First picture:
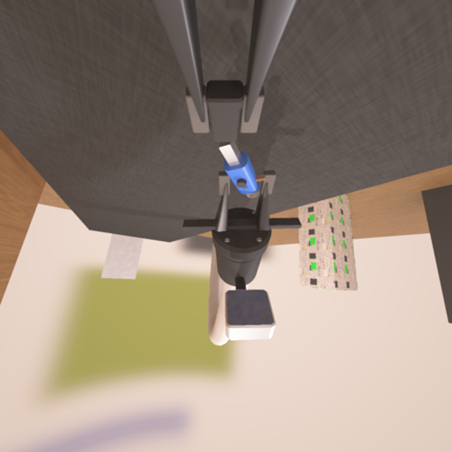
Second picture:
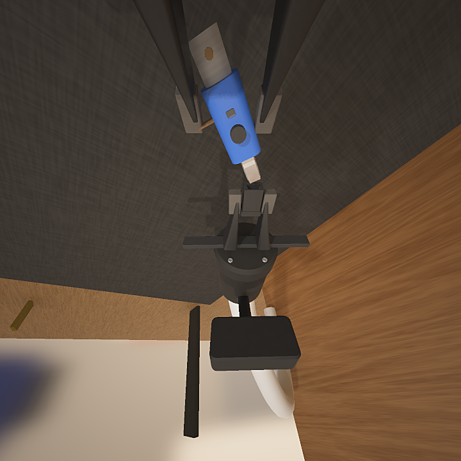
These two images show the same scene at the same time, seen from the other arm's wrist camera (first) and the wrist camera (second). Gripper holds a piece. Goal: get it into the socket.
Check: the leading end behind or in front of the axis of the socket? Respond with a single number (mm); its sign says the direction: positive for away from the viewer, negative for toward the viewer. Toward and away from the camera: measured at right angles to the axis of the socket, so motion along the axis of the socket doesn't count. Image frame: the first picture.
0.2

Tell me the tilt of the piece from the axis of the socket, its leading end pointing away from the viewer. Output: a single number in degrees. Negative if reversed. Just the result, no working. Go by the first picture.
2

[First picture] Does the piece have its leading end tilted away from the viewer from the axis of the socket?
Yes

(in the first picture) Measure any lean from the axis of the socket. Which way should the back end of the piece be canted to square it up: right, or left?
It should be canted left.
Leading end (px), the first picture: [224, 142]
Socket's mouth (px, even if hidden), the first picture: [224, 135]
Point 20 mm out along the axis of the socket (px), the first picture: [224, 157]
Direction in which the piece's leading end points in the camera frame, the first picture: [-0.41, -0.27, -0.87]
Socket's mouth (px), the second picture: [253, 186]
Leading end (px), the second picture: [254, 178]
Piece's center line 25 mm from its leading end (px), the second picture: [242, 145]
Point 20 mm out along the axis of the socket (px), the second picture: [257, 159]
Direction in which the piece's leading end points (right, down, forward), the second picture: [0.40, 0.56, 0.72]
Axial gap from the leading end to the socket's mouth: 5.9 mm
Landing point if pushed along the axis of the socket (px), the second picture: [253, 186]
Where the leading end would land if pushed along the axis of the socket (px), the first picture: [224, 134]
